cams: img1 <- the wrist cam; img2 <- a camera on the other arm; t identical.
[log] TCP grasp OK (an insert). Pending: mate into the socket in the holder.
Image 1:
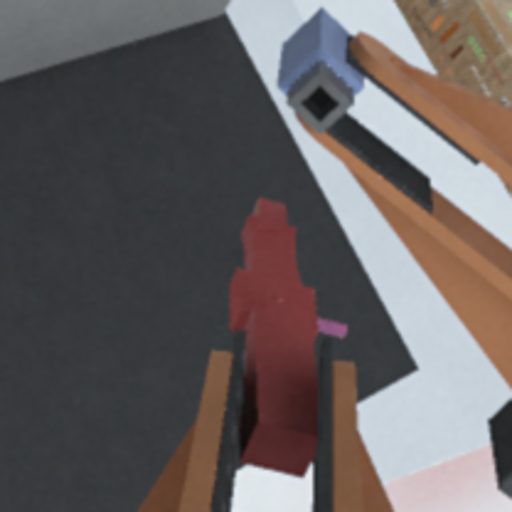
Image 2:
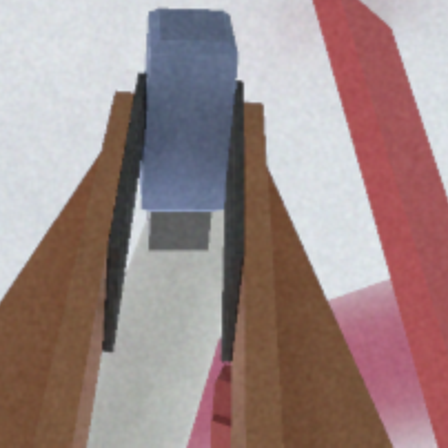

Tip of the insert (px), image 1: (267, 210)
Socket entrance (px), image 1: (320, 103)
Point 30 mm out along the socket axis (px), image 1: (317, 179)
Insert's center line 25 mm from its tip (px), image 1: (273, 310)
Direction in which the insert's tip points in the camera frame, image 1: [-0.03, -0.41, 0.91]
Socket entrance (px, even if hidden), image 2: (176, 230)
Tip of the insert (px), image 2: (232, 374)
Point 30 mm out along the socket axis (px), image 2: (164, 393)
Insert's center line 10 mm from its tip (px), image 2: (228, 430)
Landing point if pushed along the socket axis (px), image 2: (247, 228)
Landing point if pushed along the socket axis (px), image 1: (275, 139)
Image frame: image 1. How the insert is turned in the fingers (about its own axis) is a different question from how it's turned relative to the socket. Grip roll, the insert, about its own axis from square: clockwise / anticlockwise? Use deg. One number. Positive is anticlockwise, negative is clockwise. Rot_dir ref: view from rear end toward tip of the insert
-17
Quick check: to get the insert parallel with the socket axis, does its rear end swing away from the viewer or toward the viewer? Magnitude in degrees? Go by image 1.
4° toward
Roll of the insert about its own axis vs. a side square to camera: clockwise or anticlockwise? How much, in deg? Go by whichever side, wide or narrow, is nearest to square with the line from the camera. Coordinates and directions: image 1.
22° clockwise
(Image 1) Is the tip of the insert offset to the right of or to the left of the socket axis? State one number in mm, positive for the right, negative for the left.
-7
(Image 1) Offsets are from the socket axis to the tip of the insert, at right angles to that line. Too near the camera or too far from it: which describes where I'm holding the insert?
Too far from it.
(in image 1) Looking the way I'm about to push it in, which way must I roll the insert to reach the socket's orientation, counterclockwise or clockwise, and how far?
Clockwise, 25°.
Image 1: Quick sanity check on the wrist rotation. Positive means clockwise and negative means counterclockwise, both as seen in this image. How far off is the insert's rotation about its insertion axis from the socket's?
-25°
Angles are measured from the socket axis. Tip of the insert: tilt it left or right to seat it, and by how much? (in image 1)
Right by 5°
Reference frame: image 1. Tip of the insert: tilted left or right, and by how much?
Left by 5°
